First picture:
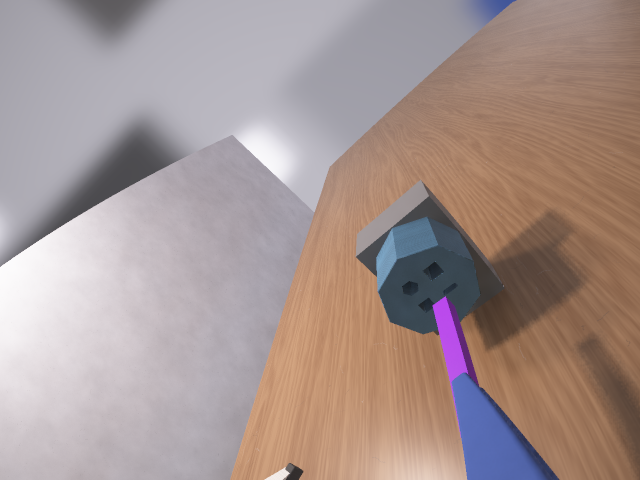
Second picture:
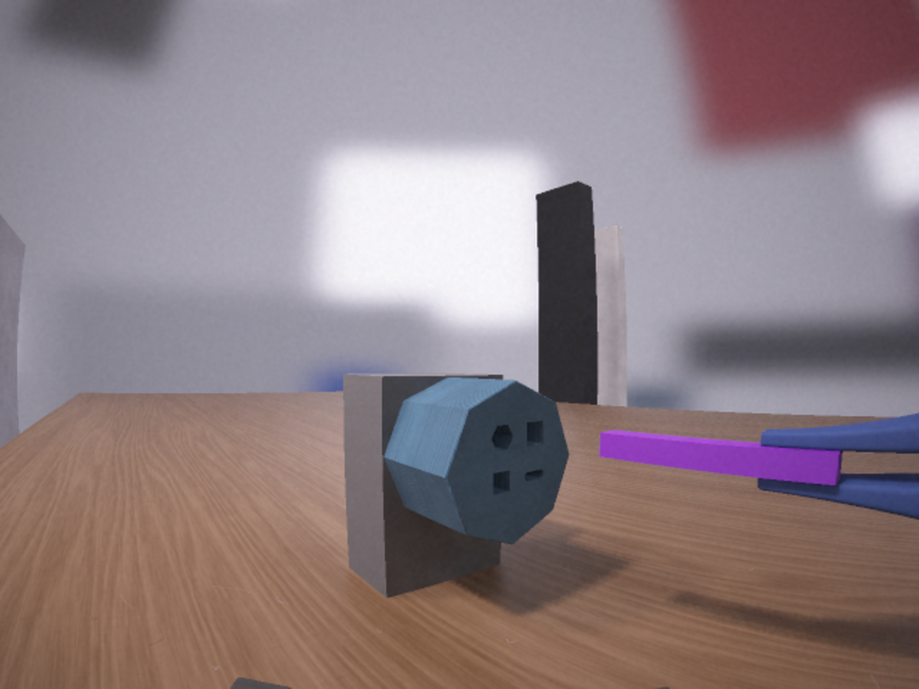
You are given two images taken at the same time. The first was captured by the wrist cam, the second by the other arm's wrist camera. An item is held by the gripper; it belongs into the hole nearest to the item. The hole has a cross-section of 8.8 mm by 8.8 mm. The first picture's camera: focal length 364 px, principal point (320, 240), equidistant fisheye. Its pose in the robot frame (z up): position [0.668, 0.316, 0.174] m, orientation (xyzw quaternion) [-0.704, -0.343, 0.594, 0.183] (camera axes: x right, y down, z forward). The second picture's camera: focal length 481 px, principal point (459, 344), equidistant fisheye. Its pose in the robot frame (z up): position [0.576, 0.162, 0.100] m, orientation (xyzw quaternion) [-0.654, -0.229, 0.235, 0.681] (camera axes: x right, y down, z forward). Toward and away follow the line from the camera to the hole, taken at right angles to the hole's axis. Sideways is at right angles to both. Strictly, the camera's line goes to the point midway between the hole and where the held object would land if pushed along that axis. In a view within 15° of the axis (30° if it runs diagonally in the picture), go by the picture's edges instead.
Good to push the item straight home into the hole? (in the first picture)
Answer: Yes. It's lined up and straight, so slide it straight in.
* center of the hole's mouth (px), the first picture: (433, 271)
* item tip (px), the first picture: (443, 305)
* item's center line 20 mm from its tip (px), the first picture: (451, 331)
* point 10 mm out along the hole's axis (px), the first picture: (436, 280)
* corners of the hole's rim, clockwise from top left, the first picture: (422, 271), (434, 261), (444, 271), (431, 280)
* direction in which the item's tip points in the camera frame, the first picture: [0.11, -0.43, 0.90]
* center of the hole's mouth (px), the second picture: (535, 433)
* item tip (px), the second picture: (606, 443)
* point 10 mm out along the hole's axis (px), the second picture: (555, 436)
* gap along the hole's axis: 32.7 mm
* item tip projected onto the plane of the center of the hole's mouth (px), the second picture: (535, 433)
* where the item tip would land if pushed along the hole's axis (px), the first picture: (433, 271)
